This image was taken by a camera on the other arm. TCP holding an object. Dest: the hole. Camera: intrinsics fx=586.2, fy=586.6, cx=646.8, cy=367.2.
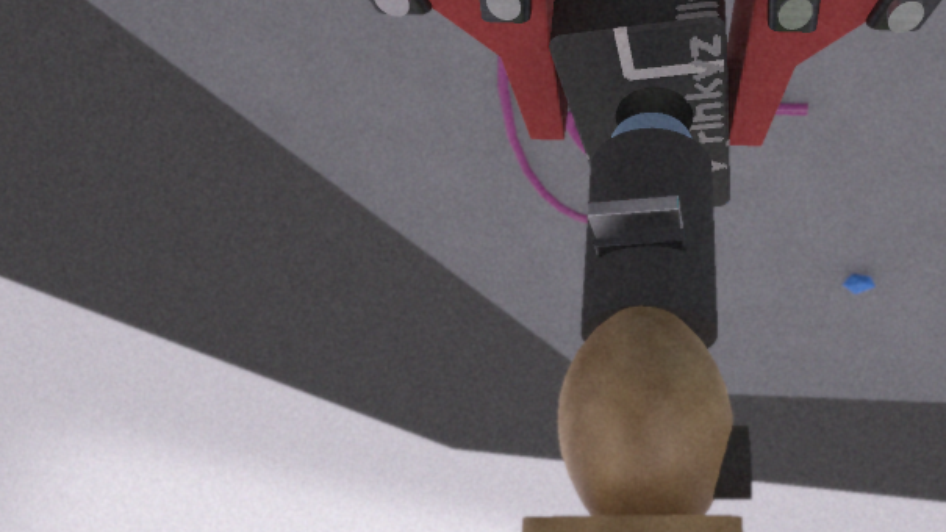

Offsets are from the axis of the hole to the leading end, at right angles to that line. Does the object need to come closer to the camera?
No.

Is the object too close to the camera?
Yes.
